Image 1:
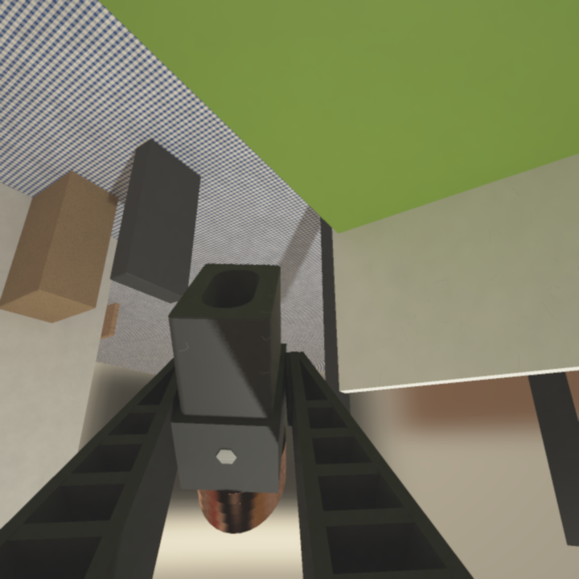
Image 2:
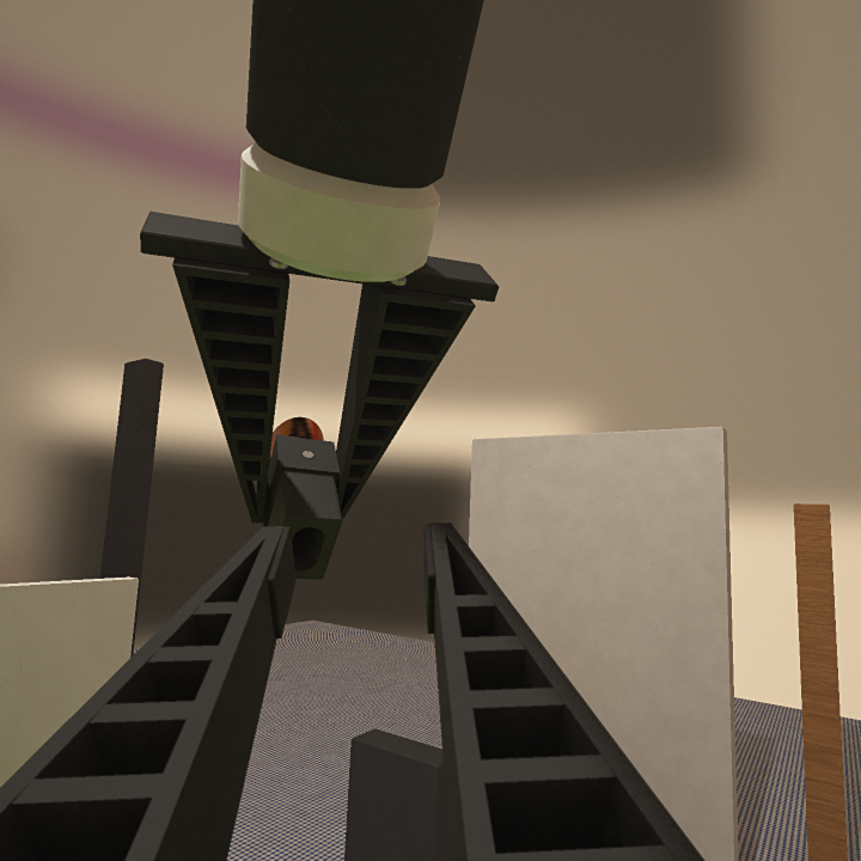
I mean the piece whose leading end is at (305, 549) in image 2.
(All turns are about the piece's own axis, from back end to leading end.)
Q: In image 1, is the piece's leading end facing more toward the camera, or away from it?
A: Toward
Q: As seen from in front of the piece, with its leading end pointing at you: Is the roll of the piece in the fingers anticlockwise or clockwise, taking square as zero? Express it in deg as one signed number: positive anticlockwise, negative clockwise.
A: -6
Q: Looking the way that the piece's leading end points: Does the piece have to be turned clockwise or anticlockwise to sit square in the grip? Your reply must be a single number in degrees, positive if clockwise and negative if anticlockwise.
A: +6
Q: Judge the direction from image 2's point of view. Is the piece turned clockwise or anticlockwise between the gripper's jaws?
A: Clockwise
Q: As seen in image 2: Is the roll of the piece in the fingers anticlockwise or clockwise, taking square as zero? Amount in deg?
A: 6° clockwise
